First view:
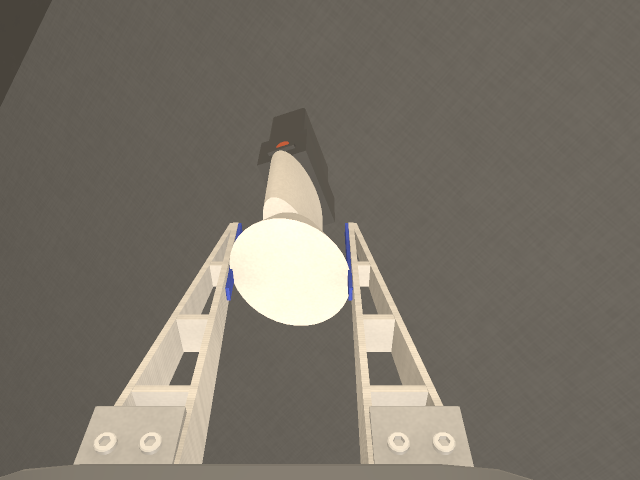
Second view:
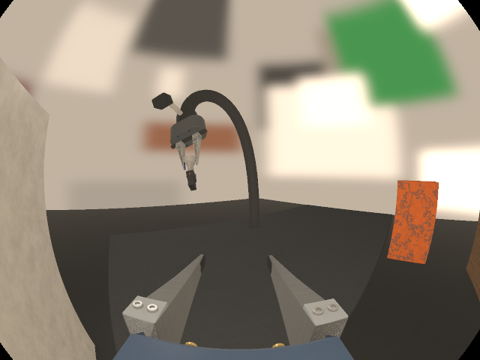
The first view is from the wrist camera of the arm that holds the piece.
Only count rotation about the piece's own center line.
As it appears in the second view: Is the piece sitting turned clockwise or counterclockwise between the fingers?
Clockwise

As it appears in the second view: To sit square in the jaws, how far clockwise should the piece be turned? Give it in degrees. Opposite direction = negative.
-19
